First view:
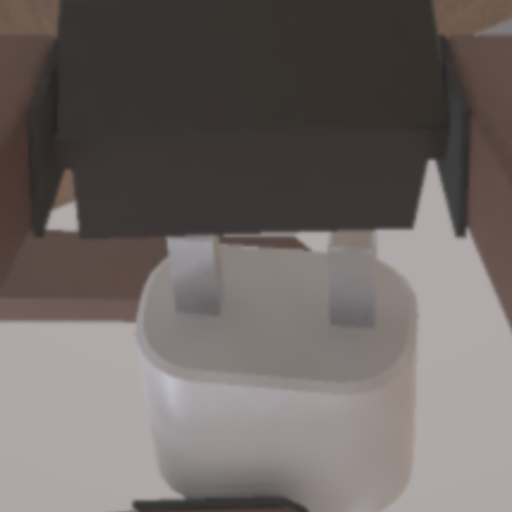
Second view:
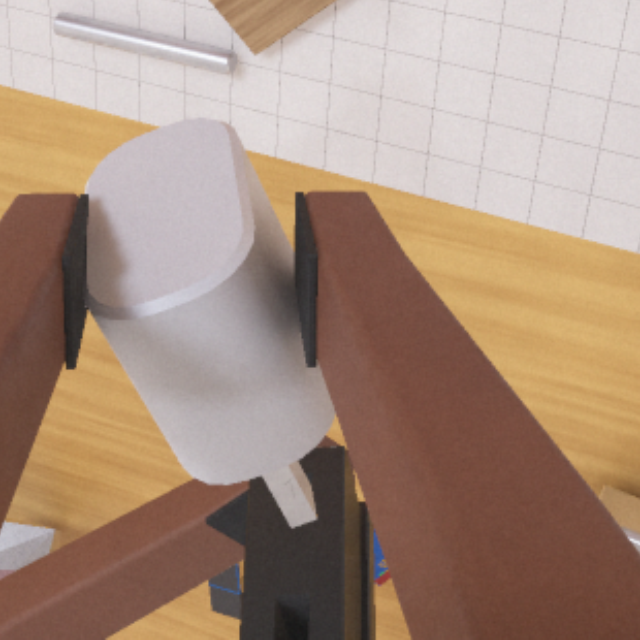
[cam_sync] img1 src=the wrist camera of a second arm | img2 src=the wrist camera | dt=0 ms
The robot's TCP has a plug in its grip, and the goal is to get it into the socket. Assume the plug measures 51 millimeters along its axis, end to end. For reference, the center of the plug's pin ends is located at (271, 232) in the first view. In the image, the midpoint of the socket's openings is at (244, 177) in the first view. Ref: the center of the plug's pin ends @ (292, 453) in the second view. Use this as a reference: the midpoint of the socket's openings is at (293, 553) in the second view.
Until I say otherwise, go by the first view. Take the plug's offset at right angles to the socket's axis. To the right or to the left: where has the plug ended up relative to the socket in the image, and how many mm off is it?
To the right, 4.0 mm
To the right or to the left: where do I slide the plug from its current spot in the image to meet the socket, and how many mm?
To the left, 4.0 mm
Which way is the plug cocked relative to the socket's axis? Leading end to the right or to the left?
left
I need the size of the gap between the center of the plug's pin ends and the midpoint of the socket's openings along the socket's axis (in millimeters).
19.7
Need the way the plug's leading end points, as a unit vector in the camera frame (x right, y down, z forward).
[-0.04, -0.78, -0.63]
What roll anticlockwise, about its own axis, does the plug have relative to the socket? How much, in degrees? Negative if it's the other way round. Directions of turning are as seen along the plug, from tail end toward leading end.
10.8
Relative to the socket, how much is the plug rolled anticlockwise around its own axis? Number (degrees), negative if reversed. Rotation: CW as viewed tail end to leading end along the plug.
10.8
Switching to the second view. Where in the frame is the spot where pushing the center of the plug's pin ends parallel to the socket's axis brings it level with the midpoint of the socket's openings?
(314, 527)
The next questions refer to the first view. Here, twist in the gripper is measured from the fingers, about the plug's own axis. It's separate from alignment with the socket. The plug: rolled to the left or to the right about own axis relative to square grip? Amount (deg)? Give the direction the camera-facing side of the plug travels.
4.3° left
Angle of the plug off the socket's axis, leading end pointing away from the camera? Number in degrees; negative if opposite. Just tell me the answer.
9.9
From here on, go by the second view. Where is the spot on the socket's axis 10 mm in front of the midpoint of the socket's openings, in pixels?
(282, 516)
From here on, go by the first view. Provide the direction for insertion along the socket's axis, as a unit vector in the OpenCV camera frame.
[0.04, -0.65, -0.75]
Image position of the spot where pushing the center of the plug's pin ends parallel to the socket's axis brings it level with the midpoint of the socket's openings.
(277, 154)
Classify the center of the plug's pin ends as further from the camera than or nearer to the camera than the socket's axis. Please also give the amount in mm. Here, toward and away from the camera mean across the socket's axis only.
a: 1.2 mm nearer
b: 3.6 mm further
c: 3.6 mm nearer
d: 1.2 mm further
b
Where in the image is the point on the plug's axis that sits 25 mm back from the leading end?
(278, 343)
